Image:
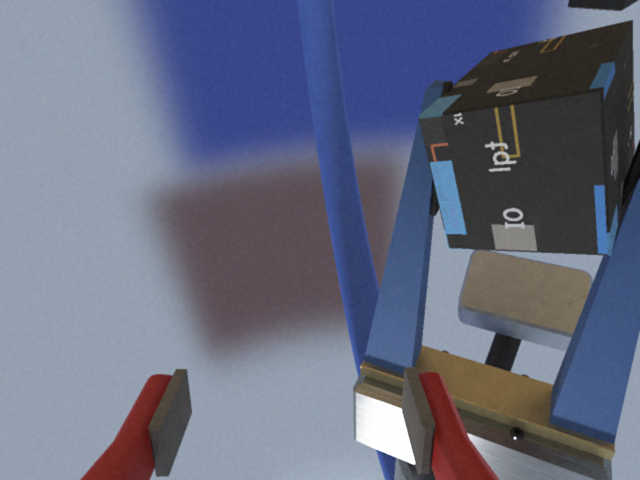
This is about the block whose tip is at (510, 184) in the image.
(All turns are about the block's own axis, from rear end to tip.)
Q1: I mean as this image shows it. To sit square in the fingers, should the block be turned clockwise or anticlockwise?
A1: Clockwise
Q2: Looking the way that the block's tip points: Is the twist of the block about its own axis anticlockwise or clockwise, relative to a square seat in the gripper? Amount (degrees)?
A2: Clockwise, 17°
